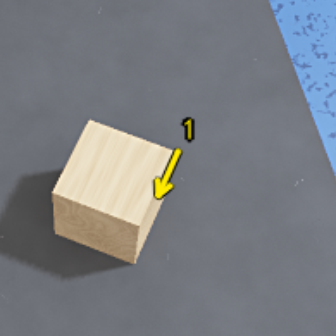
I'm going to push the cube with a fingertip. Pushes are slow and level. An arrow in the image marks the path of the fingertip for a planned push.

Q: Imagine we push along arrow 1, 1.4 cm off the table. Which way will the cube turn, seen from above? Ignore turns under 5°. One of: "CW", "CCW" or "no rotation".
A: CW
